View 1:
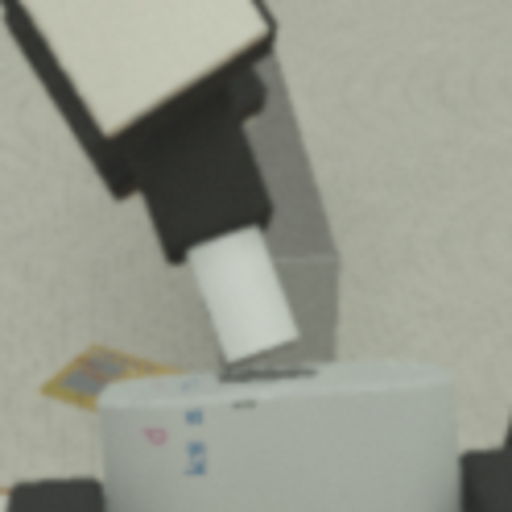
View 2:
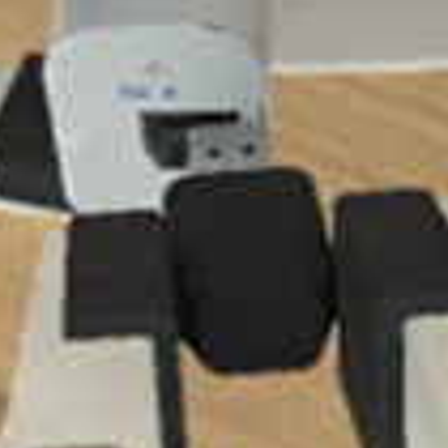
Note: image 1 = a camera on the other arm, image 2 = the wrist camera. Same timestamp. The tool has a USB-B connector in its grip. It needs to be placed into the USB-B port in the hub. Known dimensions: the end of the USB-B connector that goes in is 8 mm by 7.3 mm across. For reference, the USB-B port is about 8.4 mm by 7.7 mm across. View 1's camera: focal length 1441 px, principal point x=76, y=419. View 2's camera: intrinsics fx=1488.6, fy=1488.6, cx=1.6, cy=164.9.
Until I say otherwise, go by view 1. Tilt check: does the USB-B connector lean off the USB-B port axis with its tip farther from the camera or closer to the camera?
closer

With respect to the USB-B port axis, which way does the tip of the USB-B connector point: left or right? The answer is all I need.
right

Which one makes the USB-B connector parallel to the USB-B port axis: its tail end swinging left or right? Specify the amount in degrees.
right, 17°

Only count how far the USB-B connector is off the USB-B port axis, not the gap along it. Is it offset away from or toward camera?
Away

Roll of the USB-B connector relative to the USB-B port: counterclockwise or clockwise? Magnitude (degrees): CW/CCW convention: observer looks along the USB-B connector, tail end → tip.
0°
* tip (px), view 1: x=263, y=354
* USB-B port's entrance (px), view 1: x=267, y=375
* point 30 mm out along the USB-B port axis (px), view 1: x=247, y=56
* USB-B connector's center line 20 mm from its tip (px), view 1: x=192, y=166
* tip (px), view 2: x=227, y=153
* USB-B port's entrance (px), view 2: x=190, y=141
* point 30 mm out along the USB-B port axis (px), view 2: x=171, y=378
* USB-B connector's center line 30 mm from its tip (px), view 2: x=259, y=328
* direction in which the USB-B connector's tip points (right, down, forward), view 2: [0.04, -0.52, 0.85]
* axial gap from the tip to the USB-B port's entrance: 1.7 mm
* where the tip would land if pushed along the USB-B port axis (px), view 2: x=228, y=141
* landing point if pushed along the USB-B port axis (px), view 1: x=264, y=371
